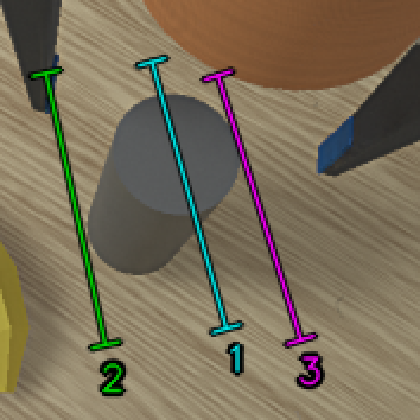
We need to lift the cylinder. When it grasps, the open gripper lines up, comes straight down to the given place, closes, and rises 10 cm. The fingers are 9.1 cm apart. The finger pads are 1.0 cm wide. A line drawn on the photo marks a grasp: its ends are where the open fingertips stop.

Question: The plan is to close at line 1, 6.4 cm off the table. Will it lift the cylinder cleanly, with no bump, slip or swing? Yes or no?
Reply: Yes
